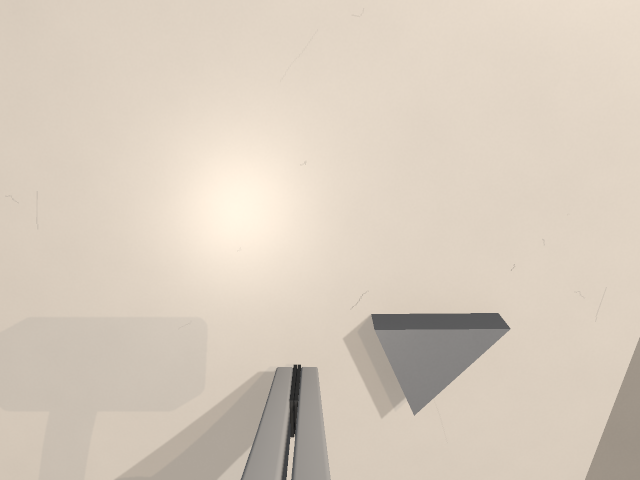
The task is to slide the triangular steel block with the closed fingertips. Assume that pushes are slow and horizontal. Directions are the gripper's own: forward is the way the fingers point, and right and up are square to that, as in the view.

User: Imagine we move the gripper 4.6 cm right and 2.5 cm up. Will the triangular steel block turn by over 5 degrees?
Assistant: Yes.

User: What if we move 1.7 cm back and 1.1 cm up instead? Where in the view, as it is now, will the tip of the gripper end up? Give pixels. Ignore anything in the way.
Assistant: (294, 379)
